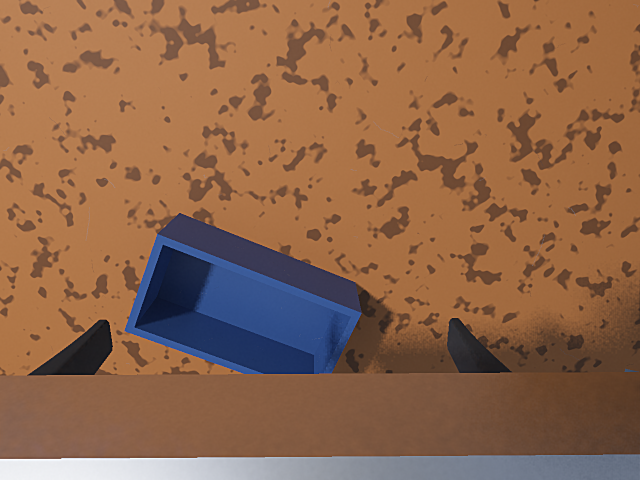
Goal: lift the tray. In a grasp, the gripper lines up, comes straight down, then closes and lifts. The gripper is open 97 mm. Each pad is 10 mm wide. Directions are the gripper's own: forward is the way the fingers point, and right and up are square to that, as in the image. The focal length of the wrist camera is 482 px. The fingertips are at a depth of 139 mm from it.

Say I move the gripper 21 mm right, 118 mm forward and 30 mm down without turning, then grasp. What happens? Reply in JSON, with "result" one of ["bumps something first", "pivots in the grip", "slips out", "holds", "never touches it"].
{"result": "holds"}

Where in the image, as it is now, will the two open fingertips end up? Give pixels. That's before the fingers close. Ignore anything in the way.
[246, 275] and [425, 275]

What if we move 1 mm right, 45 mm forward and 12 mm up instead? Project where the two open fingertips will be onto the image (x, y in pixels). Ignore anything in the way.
[159, 245] and [422, 244]

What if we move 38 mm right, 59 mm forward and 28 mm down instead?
[267, 324] and [495, 323]

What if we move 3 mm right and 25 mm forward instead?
[150, 298] and [437, 296]

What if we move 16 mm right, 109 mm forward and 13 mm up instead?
[228, 203] and [423, 203]
